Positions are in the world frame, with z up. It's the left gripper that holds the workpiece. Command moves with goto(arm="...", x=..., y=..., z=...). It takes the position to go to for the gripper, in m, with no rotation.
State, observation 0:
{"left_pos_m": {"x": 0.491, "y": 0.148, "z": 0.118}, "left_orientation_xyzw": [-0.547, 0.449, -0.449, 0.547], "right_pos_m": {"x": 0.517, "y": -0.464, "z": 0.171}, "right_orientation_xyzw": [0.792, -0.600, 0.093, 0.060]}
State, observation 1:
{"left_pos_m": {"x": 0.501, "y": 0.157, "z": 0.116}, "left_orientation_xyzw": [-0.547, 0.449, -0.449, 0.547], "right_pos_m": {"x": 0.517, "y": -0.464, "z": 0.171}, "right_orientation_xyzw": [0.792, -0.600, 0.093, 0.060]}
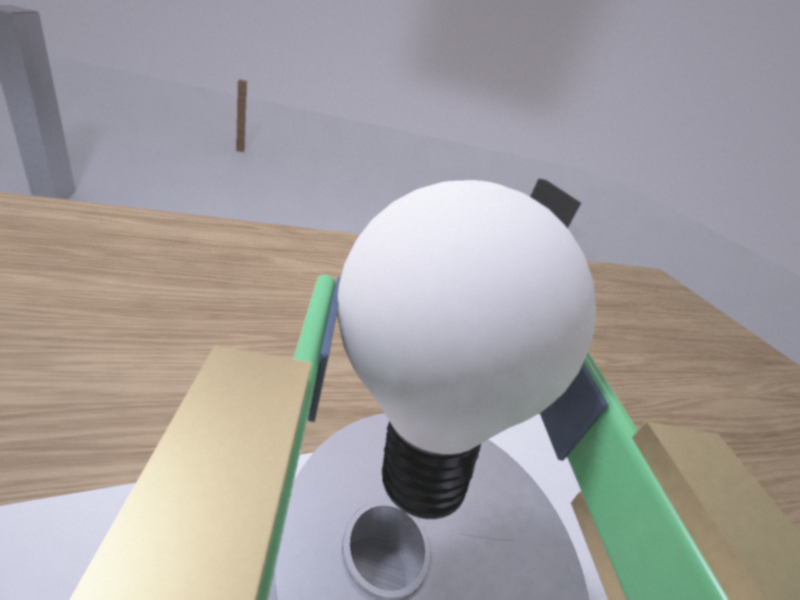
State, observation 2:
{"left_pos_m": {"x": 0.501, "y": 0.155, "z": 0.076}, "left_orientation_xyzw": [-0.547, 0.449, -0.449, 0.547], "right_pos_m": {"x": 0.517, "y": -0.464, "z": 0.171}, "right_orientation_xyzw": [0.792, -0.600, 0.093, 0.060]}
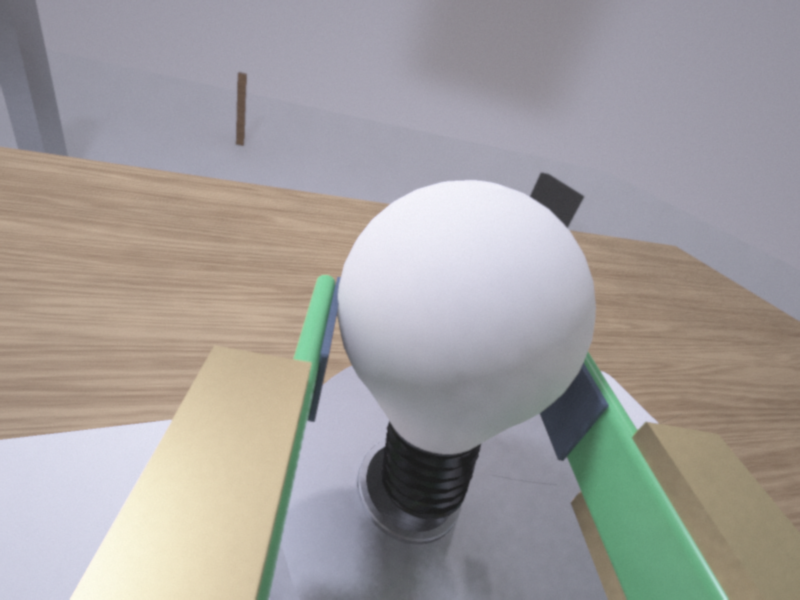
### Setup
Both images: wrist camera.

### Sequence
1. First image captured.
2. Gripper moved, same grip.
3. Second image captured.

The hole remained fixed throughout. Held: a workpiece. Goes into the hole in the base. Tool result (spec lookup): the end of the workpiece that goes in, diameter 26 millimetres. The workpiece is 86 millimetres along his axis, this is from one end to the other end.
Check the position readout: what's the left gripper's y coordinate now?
0.155
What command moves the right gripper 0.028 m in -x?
goto(arm="right", x=0.489, y=-0.464, z=0.171)
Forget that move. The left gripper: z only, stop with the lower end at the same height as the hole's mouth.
goto(arm="left", x=0.501, y=0.155, z=0.074)
